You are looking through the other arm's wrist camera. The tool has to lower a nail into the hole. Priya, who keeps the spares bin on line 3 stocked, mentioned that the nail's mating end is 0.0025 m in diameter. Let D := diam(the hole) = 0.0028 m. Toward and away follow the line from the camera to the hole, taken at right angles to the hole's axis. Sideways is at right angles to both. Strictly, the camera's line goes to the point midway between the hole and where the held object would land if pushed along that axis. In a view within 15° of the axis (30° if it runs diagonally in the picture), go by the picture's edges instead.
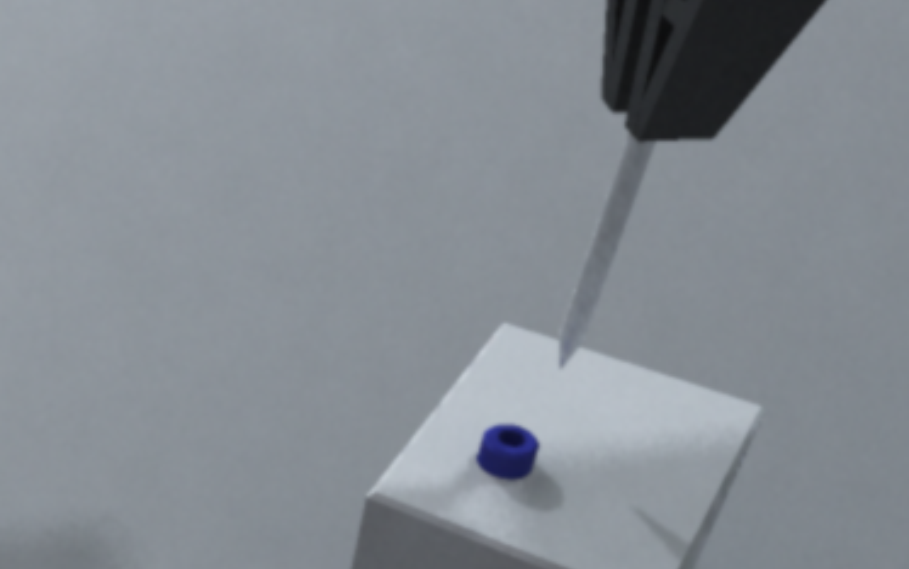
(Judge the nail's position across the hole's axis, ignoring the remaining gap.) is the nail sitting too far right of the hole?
yes

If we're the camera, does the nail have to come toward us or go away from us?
toward us

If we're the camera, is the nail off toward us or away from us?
away from us

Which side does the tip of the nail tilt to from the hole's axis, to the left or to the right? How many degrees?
left, 1.7°

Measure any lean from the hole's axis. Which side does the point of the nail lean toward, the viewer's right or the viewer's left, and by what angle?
The viewer's left, 1.7°

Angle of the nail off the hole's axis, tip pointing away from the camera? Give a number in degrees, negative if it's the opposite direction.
0.1

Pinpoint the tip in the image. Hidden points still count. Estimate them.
(560, 368)

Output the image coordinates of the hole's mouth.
(511, 438)

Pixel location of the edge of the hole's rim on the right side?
(525, 441)

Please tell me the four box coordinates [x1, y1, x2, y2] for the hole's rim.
[497, 430, 525, 447]

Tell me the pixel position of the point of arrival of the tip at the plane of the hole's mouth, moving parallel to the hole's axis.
(549, 403)

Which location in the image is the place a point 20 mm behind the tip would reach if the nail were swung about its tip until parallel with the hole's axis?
(615, 192)
